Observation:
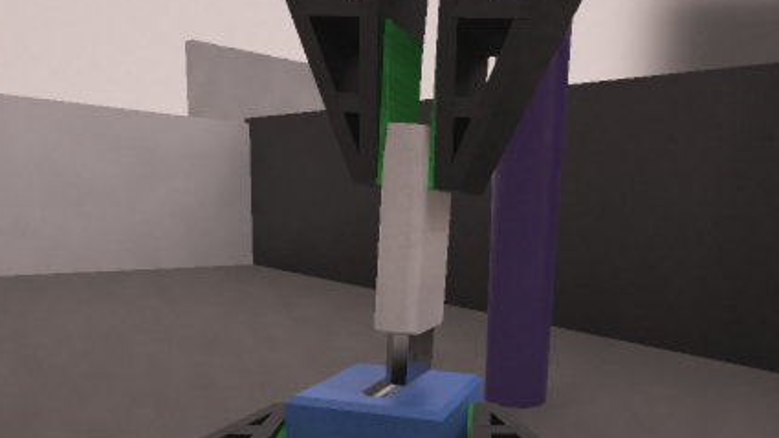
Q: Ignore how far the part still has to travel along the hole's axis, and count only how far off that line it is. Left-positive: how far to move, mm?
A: 3.8 mm
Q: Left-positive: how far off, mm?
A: -3.8 mm
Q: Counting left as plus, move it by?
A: 3.8 mm
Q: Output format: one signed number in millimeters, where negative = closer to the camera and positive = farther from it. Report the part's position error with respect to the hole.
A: -2.0
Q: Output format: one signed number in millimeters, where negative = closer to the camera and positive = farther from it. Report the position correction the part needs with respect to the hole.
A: 2.0
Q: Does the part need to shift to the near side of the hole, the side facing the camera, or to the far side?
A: far
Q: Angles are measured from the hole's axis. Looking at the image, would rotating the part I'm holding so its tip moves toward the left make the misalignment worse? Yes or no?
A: Yes
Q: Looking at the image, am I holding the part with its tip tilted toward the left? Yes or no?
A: Yes
